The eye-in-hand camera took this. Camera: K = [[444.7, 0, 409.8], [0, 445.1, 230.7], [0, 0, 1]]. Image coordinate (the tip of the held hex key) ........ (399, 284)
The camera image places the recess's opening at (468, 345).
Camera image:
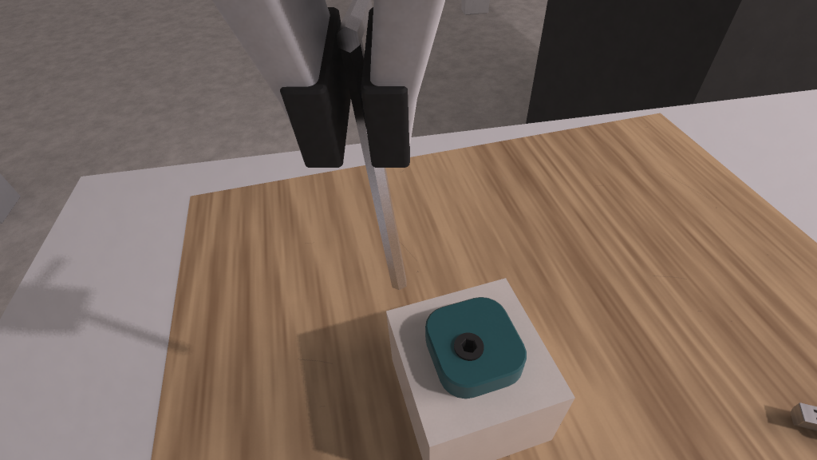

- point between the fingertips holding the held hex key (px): (361, 125)
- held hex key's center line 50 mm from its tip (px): (368, 131)
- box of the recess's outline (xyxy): [461, 339, 476, 352]
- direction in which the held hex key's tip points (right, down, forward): [0.12, 0.76, 0.64]
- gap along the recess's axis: 40 mm
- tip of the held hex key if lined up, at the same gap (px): (477, 276)
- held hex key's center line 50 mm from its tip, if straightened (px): (387, 143)
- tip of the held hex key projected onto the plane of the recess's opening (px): (405, 352)
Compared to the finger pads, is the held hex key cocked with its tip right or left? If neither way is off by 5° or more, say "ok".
right
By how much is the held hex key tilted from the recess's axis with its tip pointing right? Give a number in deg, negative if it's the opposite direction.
6
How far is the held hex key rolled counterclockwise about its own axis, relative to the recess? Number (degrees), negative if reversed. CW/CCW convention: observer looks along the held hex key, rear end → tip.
-18
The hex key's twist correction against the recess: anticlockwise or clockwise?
The twist correction is anticlockwise.
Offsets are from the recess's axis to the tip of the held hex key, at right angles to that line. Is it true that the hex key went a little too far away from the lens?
No
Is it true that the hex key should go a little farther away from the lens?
Yes
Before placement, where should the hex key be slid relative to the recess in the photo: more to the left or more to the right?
It should be slid more to the right.
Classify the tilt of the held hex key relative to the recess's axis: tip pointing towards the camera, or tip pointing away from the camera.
towards
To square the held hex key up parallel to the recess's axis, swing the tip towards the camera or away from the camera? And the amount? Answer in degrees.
away, 6°
